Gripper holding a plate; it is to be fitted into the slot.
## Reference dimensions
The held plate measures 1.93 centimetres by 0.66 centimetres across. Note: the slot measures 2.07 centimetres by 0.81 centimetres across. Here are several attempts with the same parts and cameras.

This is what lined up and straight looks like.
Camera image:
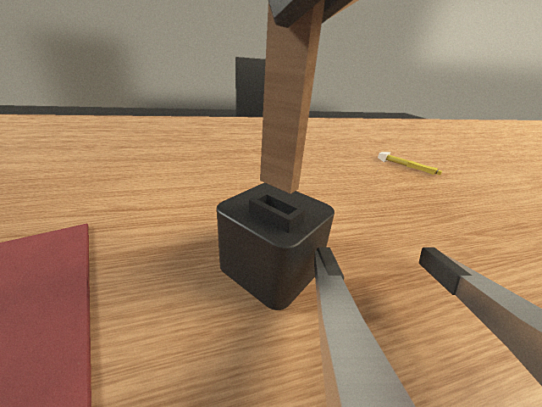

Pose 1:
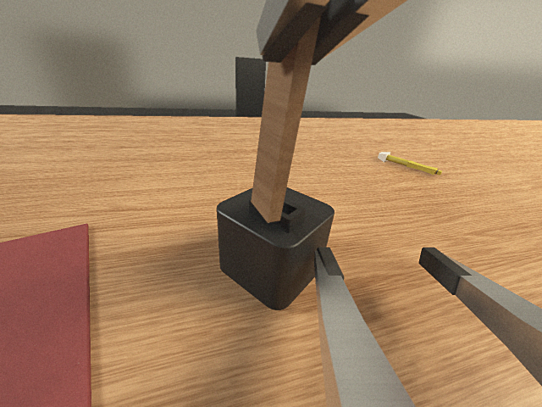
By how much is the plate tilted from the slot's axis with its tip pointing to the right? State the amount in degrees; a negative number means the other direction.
-4.7

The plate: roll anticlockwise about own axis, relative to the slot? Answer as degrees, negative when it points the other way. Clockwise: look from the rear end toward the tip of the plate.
-23.4

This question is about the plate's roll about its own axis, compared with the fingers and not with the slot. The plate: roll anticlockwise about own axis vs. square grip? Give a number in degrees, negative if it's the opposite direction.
0.0

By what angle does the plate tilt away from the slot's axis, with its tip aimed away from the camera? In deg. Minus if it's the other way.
-1.5
